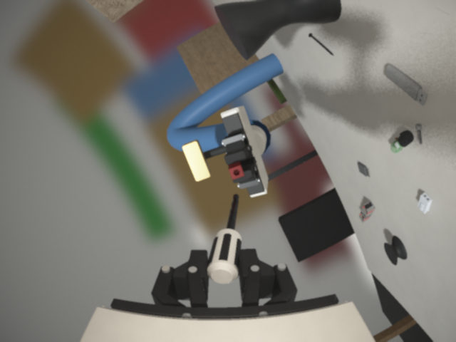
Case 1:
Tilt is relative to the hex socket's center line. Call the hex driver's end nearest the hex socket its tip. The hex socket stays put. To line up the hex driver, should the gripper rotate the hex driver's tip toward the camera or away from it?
Rotate the tip 3° away from the camera.
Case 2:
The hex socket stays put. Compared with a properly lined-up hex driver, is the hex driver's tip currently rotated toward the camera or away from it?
The tip is rotated 3° toward the camera.
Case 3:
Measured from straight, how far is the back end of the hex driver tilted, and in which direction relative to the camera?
3°, away from the camera
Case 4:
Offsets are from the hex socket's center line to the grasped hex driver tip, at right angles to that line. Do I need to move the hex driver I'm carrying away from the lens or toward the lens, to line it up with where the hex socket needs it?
I need to move it toward the lens.
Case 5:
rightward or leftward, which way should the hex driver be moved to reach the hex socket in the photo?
rightward
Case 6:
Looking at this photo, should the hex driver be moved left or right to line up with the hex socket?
It should be moved right.
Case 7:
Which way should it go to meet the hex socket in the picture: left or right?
Right
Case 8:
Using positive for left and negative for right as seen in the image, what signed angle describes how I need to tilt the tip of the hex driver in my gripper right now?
8°
